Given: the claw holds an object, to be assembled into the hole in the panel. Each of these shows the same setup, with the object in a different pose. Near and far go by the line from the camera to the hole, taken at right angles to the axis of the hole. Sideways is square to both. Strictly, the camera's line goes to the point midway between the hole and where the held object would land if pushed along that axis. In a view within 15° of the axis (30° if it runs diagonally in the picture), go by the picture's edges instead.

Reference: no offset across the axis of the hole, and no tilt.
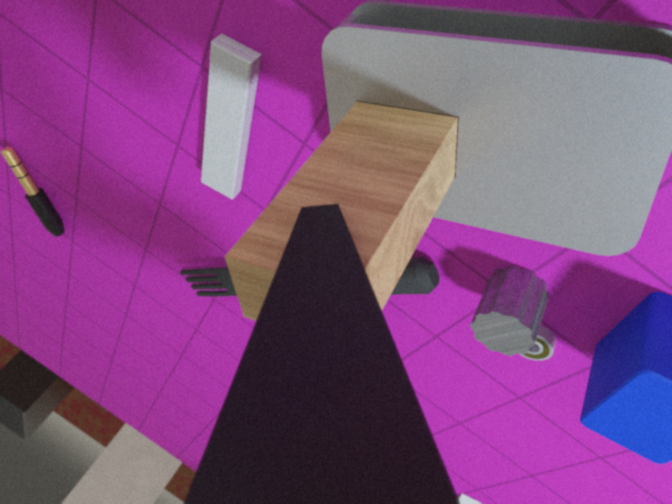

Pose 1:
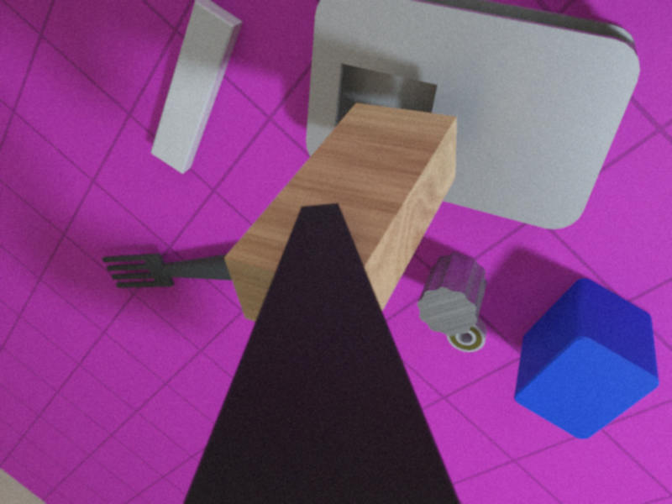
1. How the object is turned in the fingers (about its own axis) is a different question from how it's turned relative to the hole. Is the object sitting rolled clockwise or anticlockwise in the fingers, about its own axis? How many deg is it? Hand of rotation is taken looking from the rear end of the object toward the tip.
2° anticlockwise

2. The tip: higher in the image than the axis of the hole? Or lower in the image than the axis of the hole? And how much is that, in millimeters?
3.9 mm lower

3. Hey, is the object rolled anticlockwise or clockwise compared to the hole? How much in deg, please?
9° anticlockwise
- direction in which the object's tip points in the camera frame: [0.44, -0.65, 0.62]
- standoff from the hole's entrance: 14.7 mm

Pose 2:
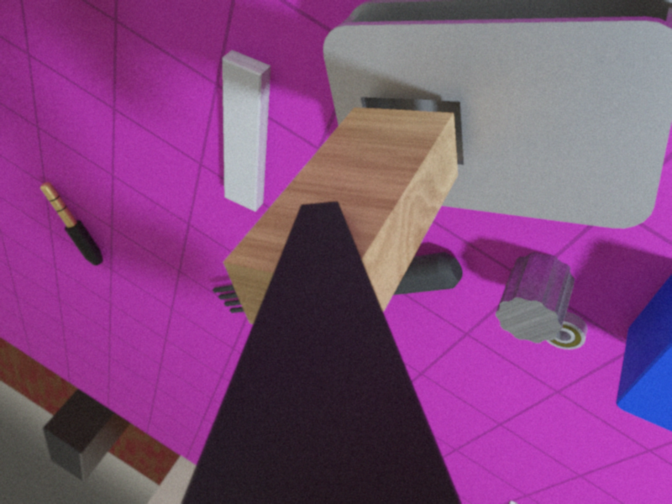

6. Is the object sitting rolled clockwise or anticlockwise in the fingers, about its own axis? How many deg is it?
6° anticlockwise

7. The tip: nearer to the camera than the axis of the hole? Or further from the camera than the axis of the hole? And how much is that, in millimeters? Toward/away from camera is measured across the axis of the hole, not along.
0.2 mm nearer

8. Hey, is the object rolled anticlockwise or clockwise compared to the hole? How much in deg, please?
0°
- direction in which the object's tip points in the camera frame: [0.44, -0.65, 0.62]
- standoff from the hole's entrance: 5.9 mm

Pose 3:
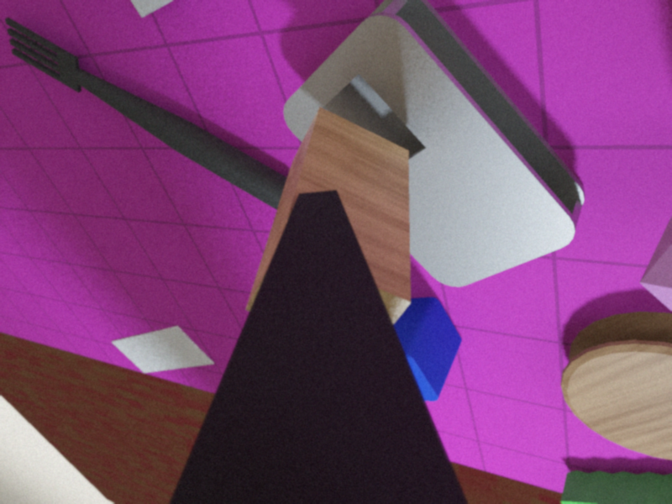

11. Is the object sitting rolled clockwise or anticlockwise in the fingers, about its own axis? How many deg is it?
31° clockwise

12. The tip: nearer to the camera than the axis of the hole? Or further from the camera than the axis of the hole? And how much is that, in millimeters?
3.2 mm further

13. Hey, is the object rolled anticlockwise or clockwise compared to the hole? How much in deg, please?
16° anticlockwise
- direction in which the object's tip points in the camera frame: [0.09, -0.60, 0.79]
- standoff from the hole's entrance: 13.2 mm

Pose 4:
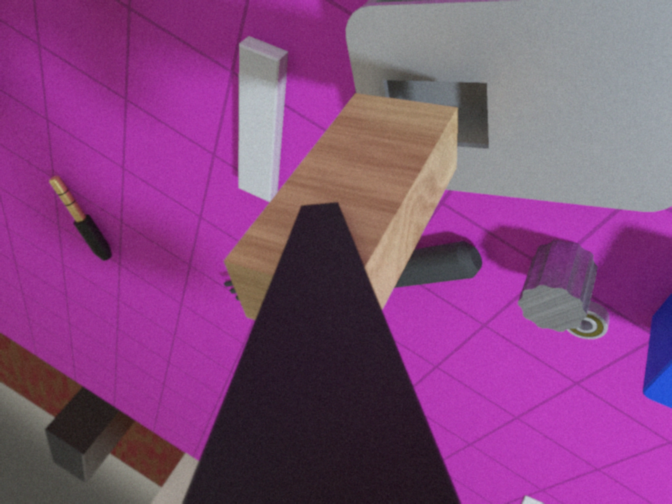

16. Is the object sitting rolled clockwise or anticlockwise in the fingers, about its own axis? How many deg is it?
1° anticlockwise

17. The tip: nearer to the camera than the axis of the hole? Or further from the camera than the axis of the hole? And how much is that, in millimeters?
3.5 mm further

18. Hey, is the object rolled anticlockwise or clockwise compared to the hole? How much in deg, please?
5° clockwise
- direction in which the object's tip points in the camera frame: [0.44, -0.69, 0.58]
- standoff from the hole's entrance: 9.8 mm

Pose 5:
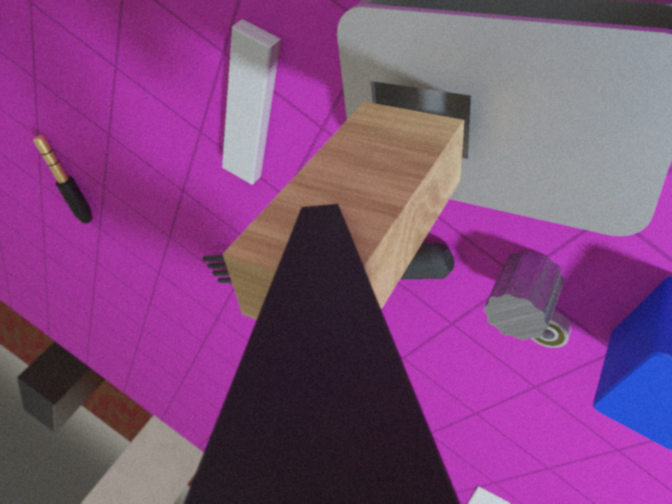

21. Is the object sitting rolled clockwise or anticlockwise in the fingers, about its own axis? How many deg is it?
0°

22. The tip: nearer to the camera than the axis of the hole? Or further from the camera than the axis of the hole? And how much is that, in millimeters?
1.5 mm further

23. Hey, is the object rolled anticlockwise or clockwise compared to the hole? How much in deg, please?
1° clockwise
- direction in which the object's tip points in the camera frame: [0.48, -0.64, 0.60]
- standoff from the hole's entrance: 8.1 mm

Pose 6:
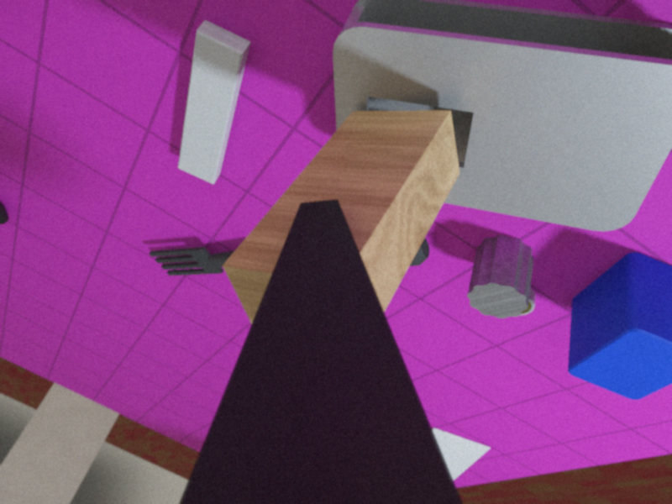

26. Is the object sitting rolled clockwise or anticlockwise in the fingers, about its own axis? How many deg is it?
10° anticlockwise

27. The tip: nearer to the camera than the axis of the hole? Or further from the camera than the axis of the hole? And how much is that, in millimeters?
0.4 mm further

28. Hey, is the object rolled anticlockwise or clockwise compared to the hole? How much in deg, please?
16° anticlockwise
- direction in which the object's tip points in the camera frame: [0.44, -0.65, 0.62]
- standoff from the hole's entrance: 4.8 mm

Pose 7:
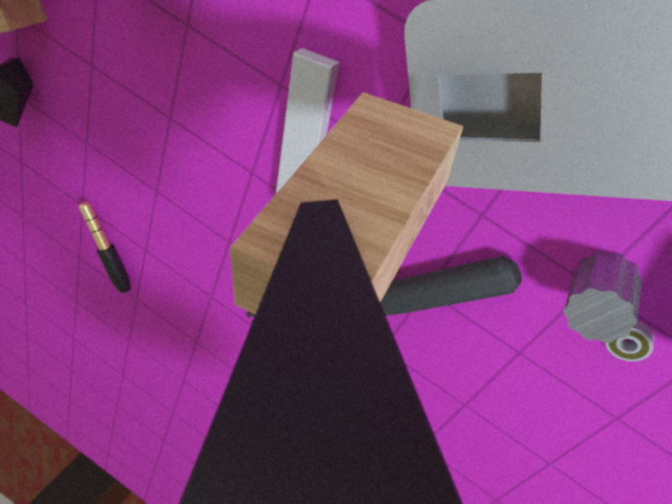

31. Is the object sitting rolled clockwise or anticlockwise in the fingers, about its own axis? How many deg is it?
11° clockwise

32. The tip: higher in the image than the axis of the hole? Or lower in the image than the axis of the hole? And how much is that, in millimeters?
4.5 mm lower

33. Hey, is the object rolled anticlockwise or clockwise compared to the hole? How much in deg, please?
20° clockwise
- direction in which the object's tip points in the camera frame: [0.44, -0.65, 0.62]
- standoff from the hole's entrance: 22.8 mm
